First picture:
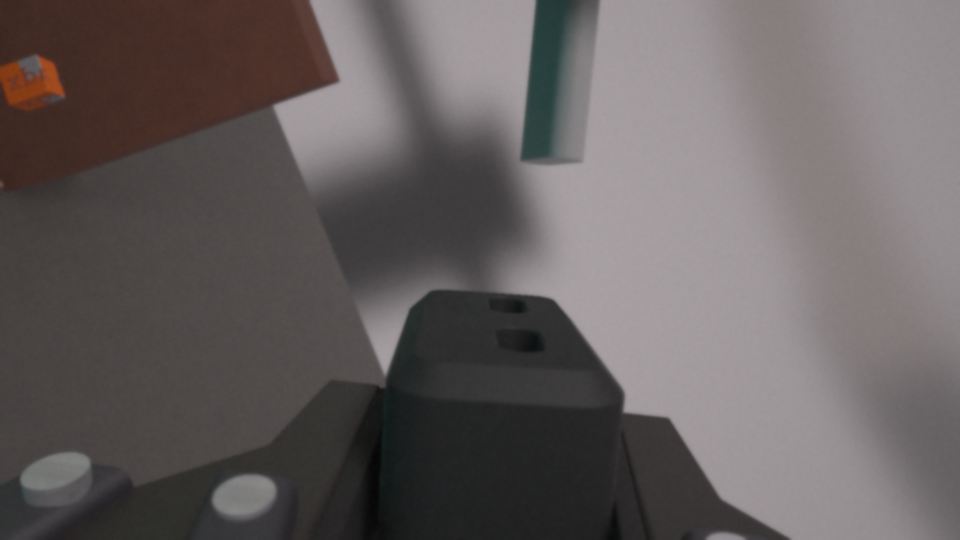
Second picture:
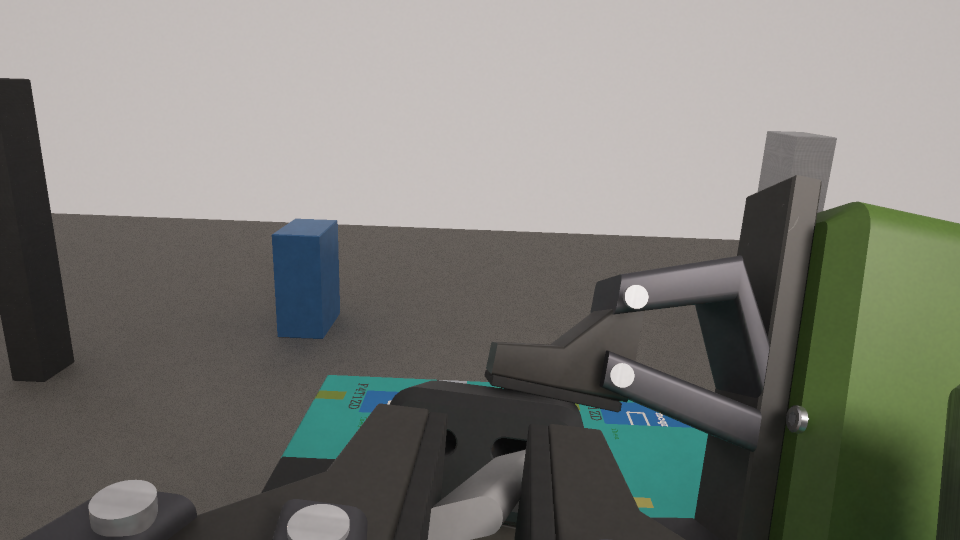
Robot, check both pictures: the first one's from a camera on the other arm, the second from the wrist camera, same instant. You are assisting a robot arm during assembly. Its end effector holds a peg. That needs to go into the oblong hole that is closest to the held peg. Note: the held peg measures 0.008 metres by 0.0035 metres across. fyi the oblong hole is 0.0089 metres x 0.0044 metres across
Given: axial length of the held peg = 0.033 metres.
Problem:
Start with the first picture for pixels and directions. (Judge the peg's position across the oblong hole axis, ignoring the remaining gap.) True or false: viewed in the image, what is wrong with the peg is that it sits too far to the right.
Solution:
True
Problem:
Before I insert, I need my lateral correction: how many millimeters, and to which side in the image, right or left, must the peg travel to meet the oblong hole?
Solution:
1.5 mm, left
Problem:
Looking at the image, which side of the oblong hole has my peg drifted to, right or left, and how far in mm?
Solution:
Right, 1.5 mm
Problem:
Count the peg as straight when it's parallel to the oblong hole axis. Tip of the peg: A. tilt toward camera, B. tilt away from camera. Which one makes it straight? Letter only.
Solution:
B
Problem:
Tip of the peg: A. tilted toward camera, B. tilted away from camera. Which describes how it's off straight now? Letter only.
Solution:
A
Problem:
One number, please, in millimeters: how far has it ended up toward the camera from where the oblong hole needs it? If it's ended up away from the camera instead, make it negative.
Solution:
+0.7 mm
